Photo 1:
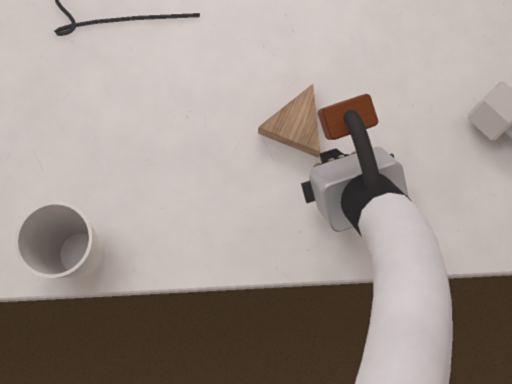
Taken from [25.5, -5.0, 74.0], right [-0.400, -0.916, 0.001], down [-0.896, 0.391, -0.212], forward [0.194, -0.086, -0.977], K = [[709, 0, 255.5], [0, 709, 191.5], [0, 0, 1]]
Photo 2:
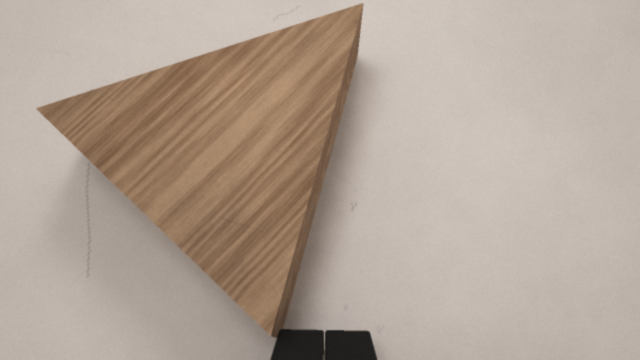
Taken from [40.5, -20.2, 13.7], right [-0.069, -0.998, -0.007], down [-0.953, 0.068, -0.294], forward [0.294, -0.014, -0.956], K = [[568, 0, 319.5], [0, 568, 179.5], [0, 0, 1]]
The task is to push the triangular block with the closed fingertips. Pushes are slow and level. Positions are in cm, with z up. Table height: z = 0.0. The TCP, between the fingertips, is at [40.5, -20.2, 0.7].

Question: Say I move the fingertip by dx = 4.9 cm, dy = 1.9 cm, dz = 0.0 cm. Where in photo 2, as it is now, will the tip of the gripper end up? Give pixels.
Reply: [232, 149]

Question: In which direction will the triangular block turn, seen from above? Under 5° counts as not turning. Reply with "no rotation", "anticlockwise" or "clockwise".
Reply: clockwise
